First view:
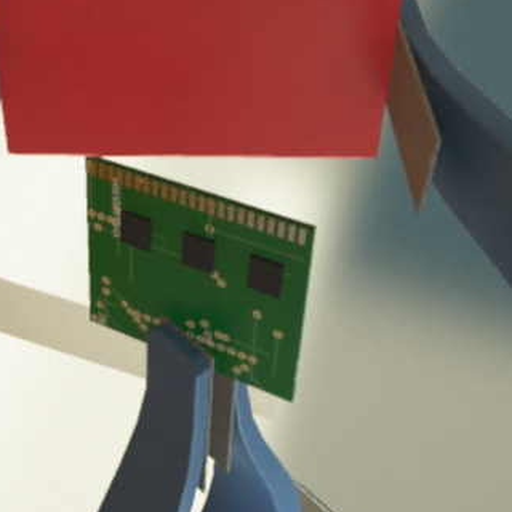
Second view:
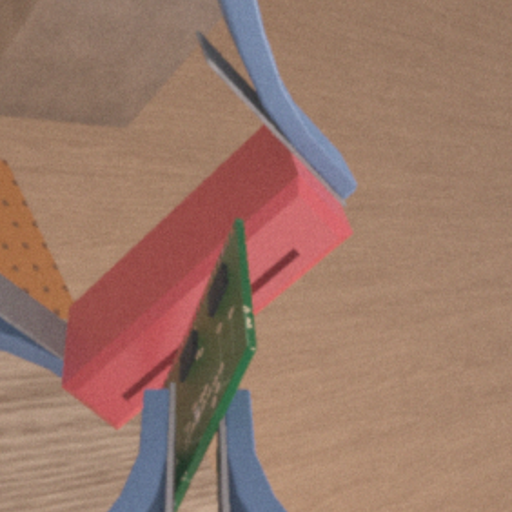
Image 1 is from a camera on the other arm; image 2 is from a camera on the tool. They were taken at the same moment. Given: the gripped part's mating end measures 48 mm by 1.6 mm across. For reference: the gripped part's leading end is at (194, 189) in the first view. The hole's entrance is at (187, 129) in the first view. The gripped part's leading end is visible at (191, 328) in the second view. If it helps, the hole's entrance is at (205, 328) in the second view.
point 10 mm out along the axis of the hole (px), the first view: (187, 170)
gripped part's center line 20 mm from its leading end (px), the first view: (191, 268)
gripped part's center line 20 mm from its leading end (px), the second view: (191, 384)
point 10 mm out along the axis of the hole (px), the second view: (209, 355)
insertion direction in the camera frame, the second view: [-0.04, -0.62, 0.78]
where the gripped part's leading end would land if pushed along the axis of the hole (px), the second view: (188, 304)
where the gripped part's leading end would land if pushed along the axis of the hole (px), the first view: (195, 150)
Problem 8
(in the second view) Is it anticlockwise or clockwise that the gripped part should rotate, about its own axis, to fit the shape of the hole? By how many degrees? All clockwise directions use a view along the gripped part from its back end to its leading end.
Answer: 25° clockwise
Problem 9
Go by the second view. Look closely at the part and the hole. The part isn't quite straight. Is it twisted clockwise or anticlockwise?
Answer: anticlockwise
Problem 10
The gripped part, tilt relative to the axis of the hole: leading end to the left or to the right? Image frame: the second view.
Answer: right
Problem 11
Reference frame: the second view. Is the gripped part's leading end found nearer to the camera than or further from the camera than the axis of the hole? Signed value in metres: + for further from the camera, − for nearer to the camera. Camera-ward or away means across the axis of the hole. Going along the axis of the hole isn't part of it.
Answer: -0.0060
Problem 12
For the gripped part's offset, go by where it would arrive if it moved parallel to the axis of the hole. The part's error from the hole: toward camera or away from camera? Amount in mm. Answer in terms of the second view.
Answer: Toward camera, 6.0 mm.
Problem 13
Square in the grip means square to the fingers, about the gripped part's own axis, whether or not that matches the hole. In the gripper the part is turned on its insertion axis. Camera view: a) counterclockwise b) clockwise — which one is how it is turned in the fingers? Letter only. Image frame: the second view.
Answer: b
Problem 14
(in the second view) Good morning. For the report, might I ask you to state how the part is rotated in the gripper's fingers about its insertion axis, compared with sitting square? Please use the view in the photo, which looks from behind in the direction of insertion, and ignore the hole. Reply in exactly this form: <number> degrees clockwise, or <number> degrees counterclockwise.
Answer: 21 degrees clockwise
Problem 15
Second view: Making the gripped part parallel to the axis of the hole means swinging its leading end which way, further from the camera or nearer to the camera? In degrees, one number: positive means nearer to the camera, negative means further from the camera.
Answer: 2
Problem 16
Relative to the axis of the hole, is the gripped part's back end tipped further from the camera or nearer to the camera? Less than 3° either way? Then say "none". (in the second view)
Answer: none
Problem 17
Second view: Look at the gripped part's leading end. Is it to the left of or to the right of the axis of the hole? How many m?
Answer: 0.0029 m left
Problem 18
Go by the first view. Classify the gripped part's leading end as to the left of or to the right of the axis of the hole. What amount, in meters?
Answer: 0.0014 m right
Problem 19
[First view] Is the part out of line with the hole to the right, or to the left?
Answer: right
